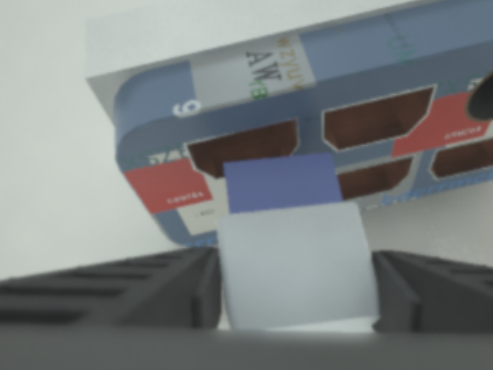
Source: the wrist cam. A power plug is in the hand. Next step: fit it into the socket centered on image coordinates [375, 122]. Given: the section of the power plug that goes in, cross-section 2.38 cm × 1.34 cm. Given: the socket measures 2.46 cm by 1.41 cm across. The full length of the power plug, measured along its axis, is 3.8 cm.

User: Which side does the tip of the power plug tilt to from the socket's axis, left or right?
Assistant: Right
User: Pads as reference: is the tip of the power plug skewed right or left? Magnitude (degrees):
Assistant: Left, 9 degrees
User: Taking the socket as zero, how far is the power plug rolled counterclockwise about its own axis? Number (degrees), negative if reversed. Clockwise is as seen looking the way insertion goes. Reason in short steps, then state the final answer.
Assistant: Across its tip, its midline runs from (225, 179) to (326, 168)
Matched to the socket, that would run from (226, 182) to (326, 164)
So it's rolled about 7° clockwise
=> -7
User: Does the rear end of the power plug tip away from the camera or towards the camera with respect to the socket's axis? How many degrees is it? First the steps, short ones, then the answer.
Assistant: Tip at (276, 173)
30 mm back along its center line: (297, 297)
If it were straight, that would be at (307, 291)
The difference has a component of 3.8 px away from the camera
At about 1.94 px/mm, that's 3.8 / 1.94 = 2.0 mm
Its rear end leans asin(2.0 / 30) = 4° that way, so its tip points towards the camera
=> Away, 4 degrees
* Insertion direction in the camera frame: [-0.19, -0.85, 0.49]
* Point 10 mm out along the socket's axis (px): (390, 155)
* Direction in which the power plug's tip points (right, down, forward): [-0.13, -0.90, 0.41]
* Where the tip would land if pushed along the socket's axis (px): (271, 157)
